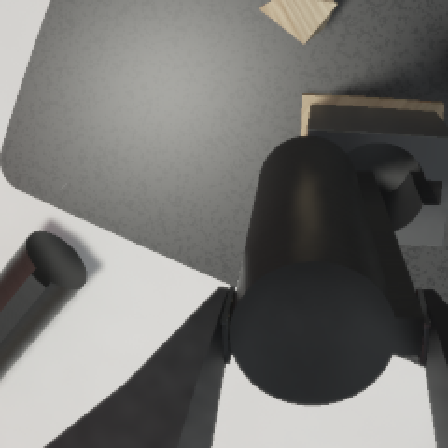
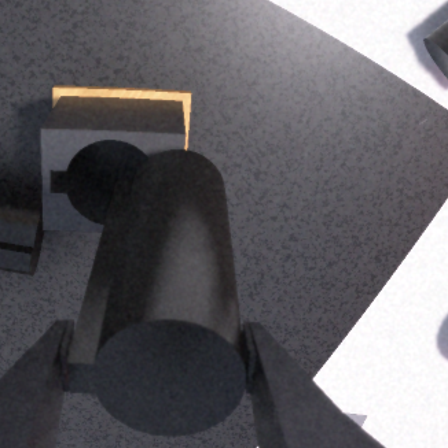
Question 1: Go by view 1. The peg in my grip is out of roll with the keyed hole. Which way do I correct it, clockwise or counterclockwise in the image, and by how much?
Clockwise, by 2°.
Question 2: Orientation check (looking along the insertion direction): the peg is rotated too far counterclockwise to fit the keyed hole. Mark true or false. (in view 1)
True
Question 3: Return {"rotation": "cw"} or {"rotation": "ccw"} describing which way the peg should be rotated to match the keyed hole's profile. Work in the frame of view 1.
{"rotation": "cw"}
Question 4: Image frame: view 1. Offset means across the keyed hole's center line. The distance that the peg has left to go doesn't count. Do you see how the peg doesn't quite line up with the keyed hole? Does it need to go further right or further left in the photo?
It needs to go further right.
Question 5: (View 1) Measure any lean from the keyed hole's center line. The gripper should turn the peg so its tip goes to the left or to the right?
So the tip goes to the right.
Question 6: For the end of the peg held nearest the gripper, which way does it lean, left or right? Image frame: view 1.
right
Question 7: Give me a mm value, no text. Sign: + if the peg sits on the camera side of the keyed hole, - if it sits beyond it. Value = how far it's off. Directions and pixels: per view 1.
4.9
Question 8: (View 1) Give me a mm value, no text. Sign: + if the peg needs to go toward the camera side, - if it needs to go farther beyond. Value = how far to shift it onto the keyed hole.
-4.9
